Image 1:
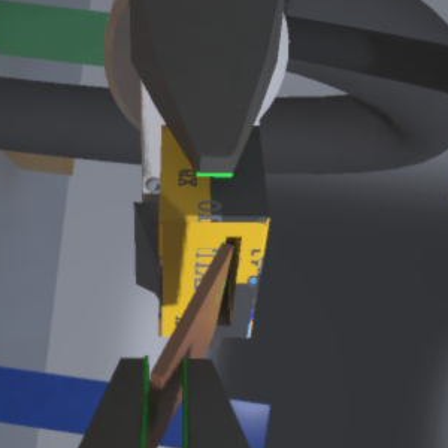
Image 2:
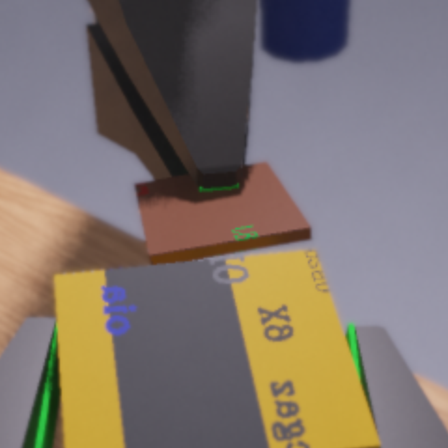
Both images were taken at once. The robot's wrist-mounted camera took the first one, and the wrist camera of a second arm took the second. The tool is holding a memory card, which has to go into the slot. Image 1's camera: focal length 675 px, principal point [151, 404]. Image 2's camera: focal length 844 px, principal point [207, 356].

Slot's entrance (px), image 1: [228, 284]
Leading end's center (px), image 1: [217, 291]
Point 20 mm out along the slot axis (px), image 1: [233, 359]
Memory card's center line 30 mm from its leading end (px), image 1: [155, 411]
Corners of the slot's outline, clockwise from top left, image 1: [226, 236], [242, 236], [230, 326], [216, 325]
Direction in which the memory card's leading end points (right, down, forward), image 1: [0.39, -0.74, 0.54]
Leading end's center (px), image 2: [231, 247]
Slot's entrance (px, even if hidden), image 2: [188, 290]
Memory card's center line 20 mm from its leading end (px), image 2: [211, 200]
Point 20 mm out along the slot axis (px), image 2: [169, 191]
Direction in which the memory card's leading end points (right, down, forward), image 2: [0.15, 0.50, -0.85]
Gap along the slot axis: 10.2 mm
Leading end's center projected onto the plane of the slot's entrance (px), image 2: [244, 299]
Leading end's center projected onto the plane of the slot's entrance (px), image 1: [216, 255]

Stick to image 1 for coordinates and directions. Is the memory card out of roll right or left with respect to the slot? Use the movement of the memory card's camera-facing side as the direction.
Right

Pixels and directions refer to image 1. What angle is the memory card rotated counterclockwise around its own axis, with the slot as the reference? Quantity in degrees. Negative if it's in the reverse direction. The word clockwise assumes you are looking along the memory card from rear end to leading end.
-5

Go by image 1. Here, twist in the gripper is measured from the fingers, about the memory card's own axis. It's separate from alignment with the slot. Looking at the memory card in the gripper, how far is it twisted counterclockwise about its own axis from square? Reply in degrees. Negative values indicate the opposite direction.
-5

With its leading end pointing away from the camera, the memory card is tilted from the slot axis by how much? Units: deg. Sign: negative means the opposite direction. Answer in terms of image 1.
3

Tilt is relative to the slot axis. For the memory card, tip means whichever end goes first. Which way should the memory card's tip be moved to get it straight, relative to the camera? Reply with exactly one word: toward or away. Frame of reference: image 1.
toward

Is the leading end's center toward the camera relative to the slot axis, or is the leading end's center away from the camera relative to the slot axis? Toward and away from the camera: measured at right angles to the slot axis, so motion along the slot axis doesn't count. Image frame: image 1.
Toward

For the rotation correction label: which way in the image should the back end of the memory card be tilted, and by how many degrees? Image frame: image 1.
Right, 21°

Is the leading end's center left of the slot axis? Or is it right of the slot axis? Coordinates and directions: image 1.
Left

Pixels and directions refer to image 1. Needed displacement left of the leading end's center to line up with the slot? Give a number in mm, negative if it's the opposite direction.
-2.2
